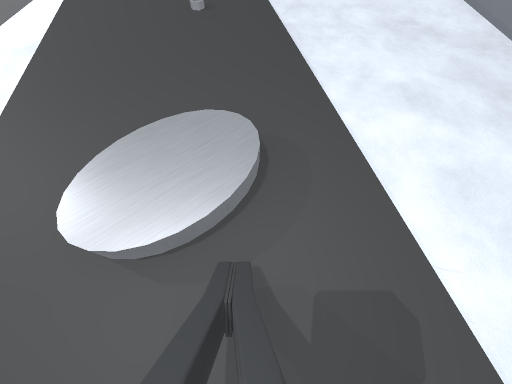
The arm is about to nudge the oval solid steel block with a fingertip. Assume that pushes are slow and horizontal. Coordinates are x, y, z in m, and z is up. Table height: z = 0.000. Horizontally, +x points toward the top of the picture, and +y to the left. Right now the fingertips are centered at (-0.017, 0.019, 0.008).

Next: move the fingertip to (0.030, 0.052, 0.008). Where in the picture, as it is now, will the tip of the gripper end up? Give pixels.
(185, 193)

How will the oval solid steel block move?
It slides along with almost no turn.

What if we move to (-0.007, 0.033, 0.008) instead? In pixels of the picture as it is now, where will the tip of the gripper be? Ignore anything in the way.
(208, 254)

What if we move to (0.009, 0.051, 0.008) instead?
(181, 227)
